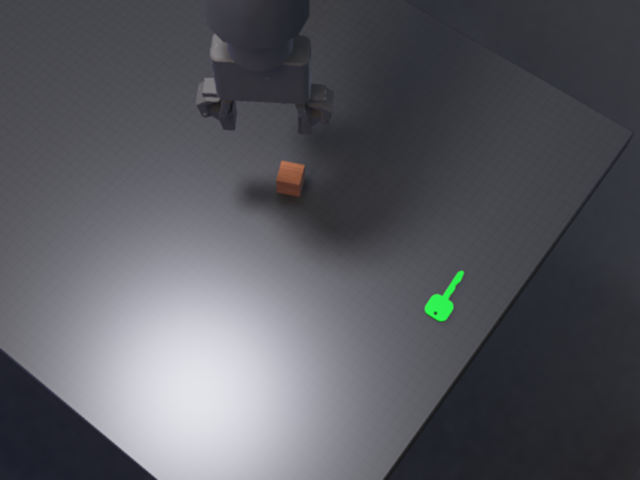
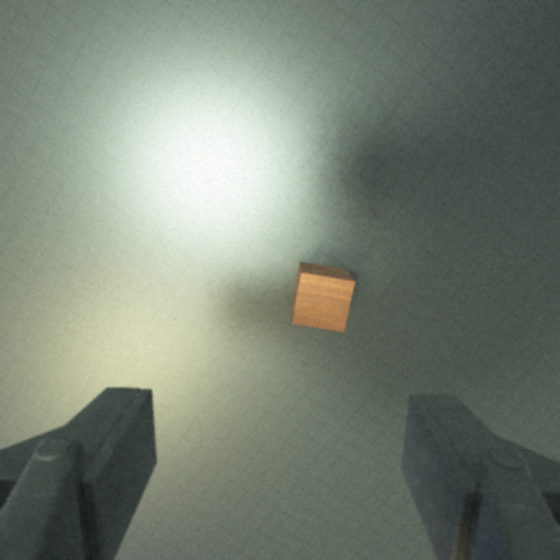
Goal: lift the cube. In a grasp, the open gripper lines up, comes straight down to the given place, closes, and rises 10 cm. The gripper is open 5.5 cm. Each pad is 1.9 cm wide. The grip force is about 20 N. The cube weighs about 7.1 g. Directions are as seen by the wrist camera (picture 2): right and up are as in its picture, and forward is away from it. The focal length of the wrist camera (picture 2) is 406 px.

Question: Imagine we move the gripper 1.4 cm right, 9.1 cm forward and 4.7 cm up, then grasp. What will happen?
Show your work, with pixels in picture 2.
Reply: Open fingertips: [250, 247] and [373, 249]
Their height above the table: 0.9 cm
Way in: clear.
The fingers overlap it by 1.4 cm from their tips.
They only catch its edge, so the first finger pushes it aside.
Answer: A finger catches its edge, and pushes it aside.

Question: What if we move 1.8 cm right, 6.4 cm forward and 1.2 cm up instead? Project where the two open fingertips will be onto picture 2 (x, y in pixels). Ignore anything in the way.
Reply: [254, 334] and [399, 337]

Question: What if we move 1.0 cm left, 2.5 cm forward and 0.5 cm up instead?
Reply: [147, 376] and [342, 380]
